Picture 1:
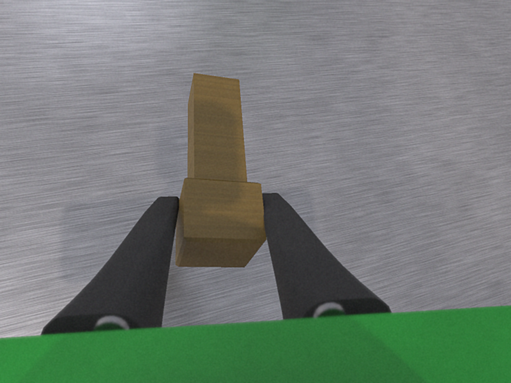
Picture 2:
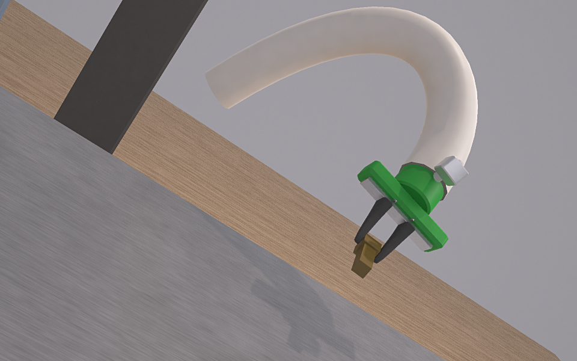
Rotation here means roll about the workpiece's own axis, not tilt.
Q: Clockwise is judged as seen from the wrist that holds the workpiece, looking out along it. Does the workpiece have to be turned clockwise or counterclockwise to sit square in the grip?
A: Counterclockwise

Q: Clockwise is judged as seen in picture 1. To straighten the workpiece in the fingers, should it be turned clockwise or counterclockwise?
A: Counterclockwise
